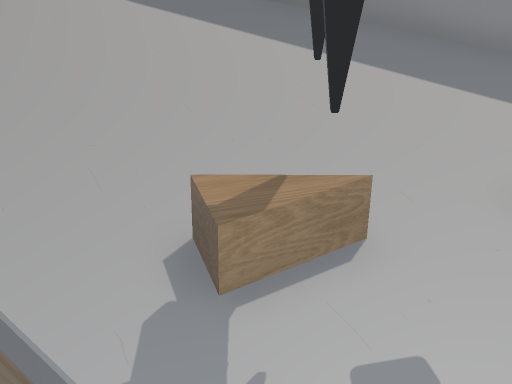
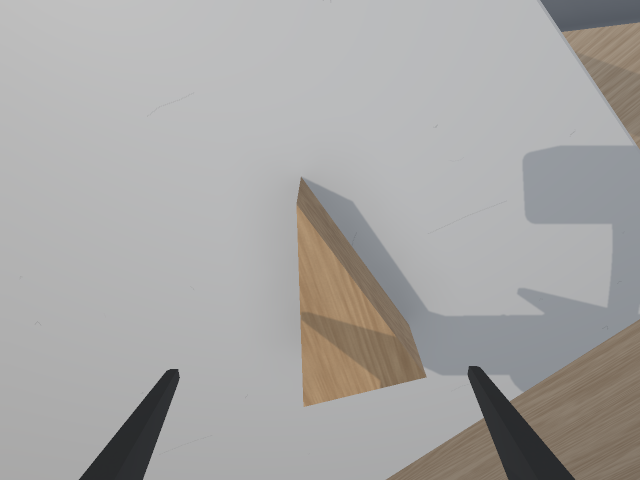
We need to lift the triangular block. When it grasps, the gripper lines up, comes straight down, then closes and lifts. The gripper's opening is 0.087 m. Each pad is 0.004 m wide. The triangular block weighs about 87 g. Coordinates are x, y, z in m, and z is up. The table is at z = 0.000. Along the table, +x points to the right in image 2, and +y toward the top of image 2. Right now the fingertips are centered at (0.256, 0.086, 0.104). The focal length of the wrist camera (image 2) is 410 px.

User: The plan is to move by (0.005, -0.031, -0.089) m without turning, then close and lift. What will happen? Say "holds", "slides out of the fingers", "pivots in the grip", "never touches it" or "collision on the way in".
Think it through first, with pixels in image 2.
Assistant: Open fingertips: (249, 303) and (413, 301)
Their height above the table: 0.015 m
Way in: clear.
The fingers overlap it by 0.029 m from their tips.
Width at the pads: 0.045 m
Once gripped, the pads press on it about 15° from head-on.
Weight: about 87 g
Center of mass: (342, 312), 0.003 m horizontally from the middle of where it's gripped
The pads can hold that.
Answer: holds

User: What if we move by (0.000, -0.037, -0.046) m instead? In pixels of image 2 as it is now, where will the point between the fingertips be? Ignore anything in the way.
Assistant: (321, 365)

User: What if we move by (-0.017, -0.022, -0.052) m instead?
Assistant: (283, 329)
